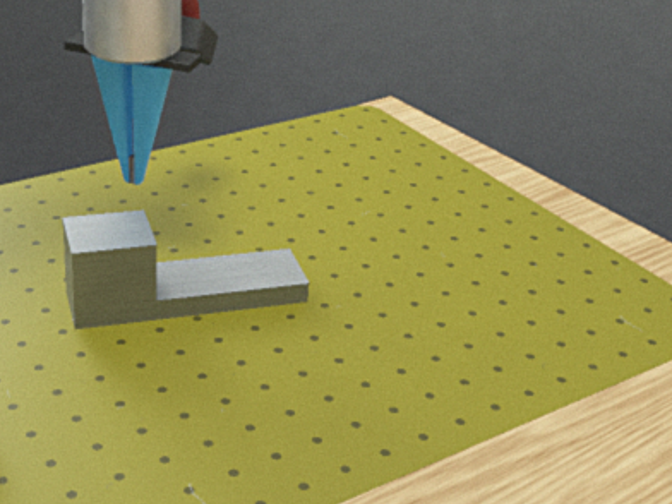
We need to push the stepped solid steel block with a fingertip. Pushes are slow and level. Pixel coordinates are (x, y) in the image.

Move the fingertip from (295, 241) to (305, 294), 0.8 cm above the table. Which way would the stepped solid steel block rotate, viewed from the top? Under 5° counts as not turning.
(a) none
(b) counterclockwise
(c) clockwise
c

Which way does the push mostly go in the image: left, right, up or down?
down
